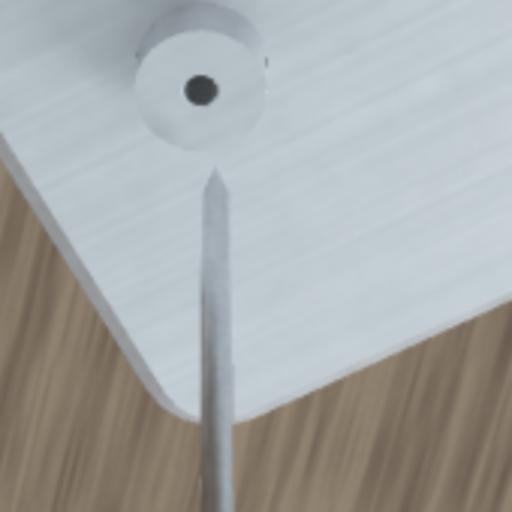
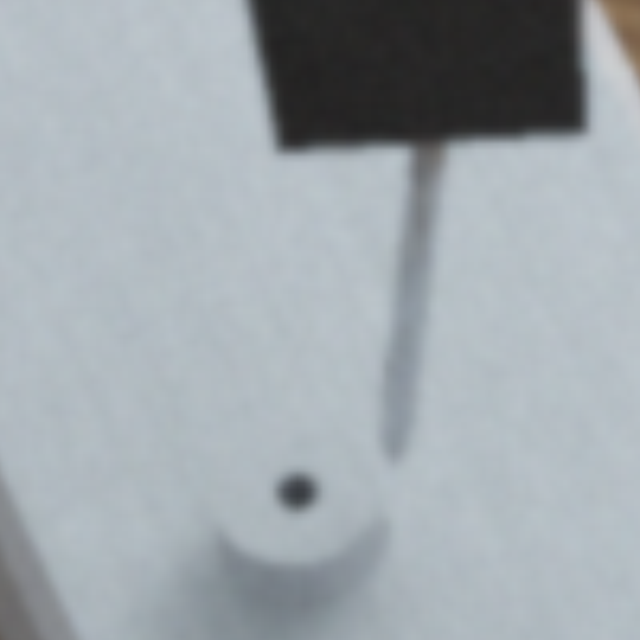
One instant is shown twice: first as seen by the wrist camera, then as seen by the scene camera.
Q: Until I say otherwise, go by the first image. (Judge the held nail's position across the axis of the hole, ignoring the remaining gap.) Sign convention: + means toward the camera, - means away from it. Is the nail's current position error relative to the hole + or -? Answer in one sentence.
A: The error is -.

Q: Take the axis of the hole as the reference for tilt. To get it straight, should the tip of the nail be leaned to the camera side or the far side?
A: Lean it 9° to the far side.

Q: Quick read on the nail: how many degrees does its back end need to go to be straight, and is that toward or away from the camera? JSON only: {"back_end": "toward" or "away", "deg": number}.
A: {"back_end": "toward", "deg": 9}

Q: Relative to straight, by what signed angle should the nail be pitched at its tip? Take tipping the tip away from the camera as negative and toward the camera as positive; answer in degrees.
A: -9°

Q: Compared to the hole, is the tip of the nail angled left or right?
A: Left.

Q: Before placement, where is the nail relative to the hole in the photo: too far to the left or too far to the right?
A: It's too far to the right.
